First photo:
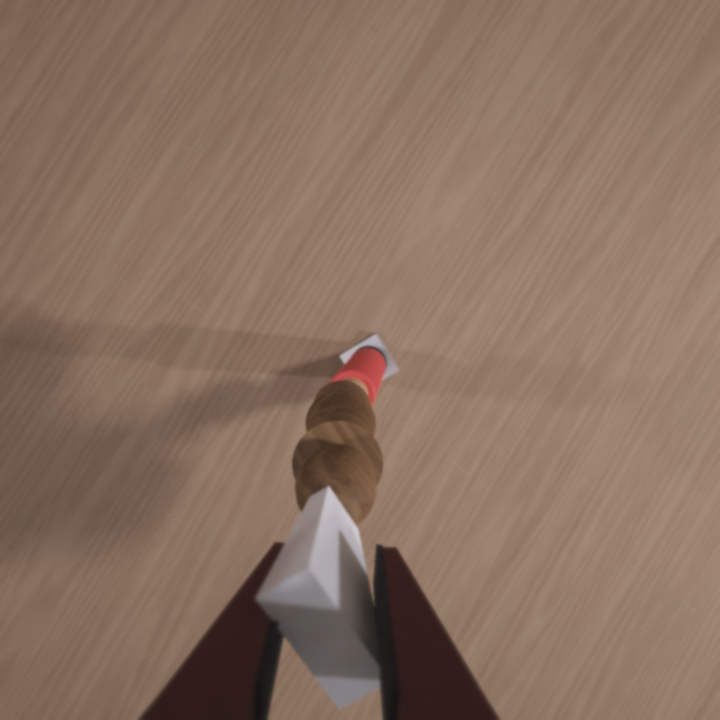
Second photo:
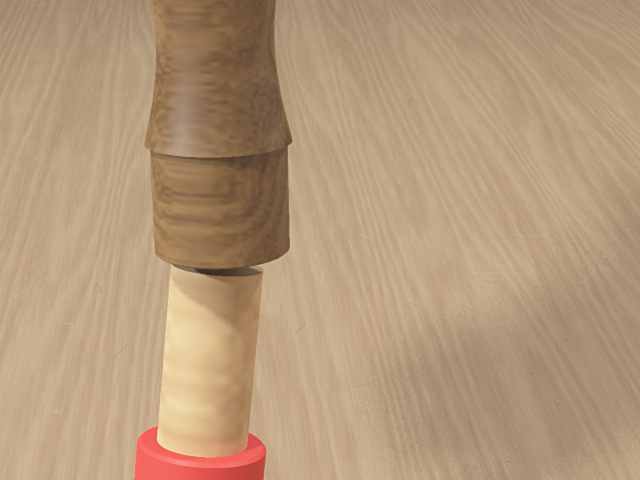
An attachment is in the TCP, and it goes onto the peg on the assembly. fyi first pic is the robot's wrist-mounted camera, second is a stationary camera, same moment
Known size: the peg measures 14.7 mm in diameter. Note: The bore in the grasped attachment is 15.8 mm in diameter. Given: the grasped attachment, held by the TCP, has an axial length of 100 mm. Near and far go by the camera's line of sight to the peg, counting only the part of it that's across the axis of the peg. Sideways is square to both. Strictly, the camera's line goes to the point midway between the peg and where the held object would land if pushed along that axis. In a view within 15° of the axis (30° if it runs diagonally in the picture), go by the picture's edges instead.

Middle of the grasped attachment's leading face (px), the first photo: [342, 408]
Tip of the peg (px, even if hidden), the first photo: [338, 415]
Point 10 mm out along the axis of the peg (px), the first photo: [333, 424]
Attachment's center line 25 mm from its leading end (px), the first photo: [340, 432]
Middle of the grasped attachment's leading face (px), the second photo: [222, 249]
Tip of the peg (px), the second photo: [217, 266]
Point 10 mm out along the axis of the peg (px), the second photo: [222, 204]
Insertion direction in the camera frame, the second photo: [-0.10, 0.98, 0.17]
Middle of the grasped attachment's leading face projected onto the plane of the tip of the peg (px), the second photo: [220, 272]
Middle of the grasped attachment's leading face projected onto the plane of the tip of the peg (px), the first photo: [343, 405]

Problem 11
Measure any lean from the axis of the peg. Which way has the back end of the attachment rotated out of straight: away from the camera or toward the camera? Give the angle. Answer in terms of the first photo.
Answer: Toward the camera, 5°

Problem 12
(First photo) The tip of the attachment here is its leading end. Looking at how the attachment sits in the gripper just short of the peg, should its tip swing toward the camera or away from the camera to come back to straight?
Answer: Its tip should swing 5° toward the camera.

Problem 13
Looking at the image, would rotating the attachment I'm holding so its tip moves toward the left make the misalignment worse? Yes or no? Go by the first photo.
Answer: Yes

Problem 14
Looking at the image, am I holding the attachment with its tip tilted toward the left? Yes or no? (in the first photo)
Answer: Yes

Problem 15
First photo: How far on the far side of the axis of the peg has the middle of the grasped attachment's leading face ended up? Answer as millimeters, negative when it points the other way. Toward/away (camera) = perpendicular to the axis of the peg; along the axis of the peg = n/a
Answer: -4

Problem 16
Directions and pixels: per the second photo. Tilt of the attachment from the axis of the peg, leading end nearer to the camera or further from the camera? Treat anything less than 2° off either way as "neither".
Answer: Further

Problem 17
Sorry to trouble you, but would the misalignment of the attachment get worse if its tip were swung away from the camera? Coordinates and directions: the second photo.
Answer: Yes
